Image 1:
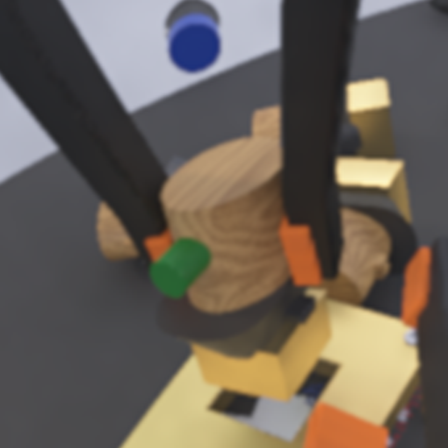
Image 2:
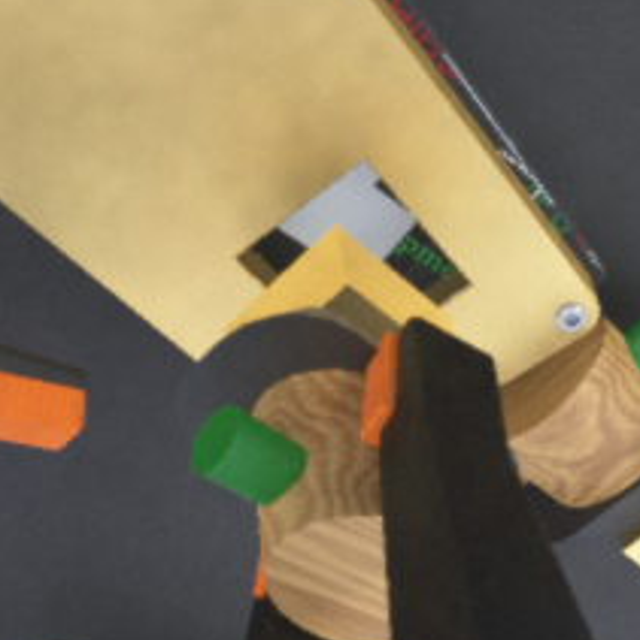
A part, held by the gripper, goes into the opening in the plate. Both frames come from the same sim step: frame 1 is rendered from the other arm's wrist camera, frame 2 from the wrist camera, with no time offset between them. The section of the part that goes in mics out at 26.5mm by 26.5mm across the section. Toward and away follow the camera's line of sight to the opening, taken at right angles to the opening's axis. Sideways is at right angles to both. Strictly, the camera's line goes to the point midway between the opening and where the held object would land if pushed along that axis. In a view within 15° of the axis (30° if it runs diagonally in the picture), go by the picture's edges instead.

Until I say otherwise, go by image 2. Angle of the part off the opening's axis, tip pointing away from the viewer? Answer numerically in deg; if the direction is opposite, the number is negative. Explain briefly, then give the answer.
Tip at (339, 318)
50 mm back along its center line: (379, 545)
If it were straight, that would be at (337, 537)
The difference has a component of 9.9 px away from the viewer
At about 4.95 px/mm, that's 9.9 / 4.95 = 2.0 mm
Its tail end leans asin(2.0 / 50) = 2° that way, so its tip points toward the viewer
So: -2
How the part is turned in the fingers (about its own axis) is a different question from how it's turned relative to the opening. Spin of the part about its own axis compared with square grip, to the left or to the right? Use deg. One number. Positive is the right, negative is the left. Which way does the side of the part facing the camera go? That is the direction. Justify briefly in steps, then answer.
Across its tip, its midline runs from (289, 363) to (392, 271)
Square in the fingers, that would run from (306, 372) to (375, 261)
So it's rolled about 16° to the right
So: 16
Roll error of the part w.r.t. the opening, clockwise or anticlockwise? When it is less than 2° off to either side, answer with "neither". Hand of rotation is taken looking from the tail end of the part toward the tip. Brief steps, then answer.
Across its tip, its midline runs from (289, 363) to (392, 271)
Matched to the opening, that would run from (283, 359) to (397, 275)
So it's rolled about 5° anticlockwise
So: anticlockwise
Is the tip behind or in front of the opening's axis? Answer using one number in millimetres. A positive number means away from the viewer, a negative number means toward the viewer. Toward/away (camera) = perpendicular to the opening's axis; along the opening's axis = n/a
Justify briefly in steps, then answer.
Image 2: tip at (339, 318), opening at (355, 272)
Image 1: tip at (269, 361), opening at (274, 386)
Let g be the gap along the axis, d the offset away from image 2's camera, and s the offset to the right in image 2
s ≈ -2.8 mm
In image 2 it looks 7.5 mm out along the axis: 0.54 g + 0.84 d + 0.01 s = 7.5
In image 1 it looks 6.6 mm out along the axis: 0.67 g + 0.04 d + 0.74 s = 6.6
Solving: g = 12.9 mm, d = 0.7 mm
So: 0.7
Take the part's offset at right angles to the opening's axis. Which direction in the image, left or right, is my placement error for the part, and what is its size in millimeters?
Left, 2.8 mm
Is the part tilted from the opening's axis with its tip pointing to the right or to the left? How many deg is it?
6° left
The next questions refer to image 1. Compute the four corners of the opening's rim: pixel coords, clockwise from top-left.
(260, 338), (341, 364), (290, 440), (206, 408)
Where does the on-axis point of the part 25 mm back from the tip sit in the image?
(251, 287)
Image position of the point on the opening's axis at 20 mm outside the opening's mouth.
(259, 338)
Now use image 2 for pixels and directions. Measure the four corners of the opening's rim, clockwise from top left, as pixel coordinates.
(233, 259), (364, 161), (471, 285), (348, 366)
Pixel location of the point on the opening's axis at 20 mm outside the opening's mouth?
(356, 341)
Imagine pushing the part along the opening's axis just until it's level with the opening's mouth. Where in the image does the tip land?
(339, 275)
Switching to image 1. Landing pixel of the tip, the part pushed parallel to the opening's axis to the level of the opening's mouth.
(278, 391)
